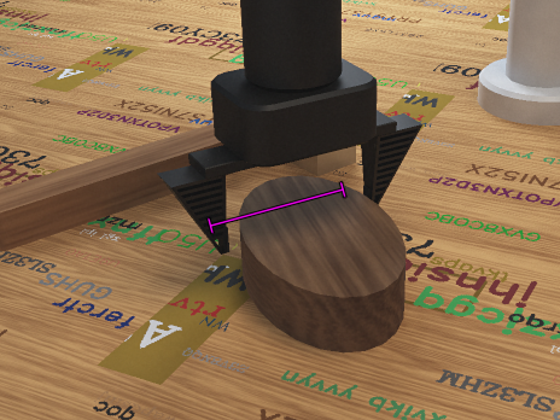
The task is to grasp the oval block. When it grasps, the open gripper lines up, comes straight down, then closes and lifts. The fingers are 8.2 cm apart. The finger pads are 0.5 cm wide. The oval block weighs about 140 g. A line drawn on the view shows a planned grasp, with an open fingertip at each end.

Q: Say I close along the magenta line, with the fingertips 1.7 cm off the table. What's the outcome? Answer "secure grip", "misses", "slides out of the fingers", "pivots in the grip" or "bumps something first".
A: slides out of the fingers
